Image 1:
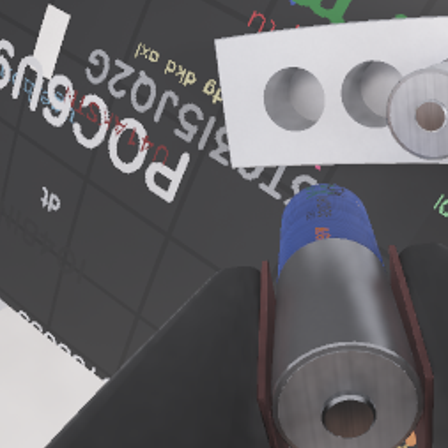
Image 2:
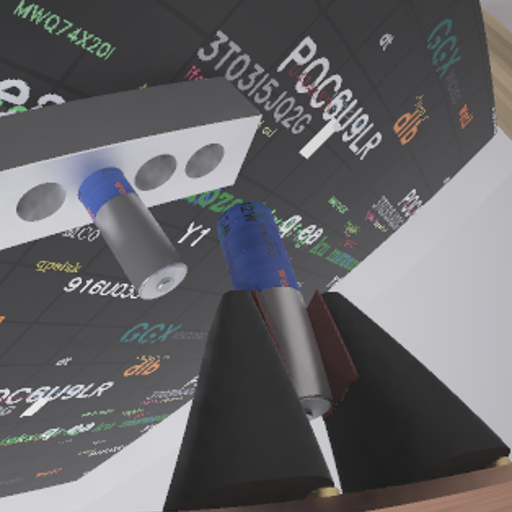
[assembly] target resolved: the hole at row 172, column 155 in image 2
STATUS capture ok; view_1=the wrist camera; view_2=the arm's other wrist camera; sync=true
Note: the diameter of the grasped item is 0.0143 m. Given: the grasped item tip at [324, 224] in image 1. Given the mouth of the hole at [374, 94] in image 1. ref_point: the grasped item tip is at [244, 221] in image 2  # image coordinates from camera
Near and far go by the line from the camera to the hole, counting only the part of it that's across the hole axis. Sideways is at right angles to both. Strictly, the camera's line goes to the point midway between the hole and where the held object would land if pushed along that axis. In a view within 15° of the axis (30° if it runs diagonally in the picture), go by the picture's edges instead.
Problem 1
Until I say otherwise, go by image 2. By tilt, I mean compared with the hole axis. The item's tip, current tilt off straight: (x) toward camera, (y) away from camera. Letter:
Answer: y
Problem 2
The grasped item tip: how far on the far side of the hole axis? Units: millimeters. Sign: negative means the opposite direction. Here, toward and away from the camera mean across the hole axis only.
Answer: -13.5
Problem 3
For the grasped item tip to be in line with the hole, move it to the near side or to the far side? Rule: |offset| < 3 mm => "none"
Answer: far side
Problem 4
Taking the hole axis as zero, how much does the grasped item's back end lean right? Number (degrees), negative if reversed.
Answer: -15.0
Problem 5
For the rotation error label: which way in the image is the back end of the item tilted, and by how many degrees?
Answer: Left, 15.0°
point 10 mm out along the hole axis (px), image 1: [361, 99]
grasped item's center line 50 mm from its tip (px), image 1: [348, 410]
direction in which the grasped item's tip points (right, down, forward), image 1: [-0.06, -0.47, 0.88]
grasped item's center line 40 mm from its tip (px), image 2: [288, 368]
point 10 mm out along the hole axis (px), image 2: [173, 196]
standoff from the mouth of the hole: 35.7 mm
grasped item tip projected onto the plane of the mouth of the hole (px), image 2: [169, 127]
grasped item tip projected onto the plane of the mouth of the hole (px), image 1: [379, 173]
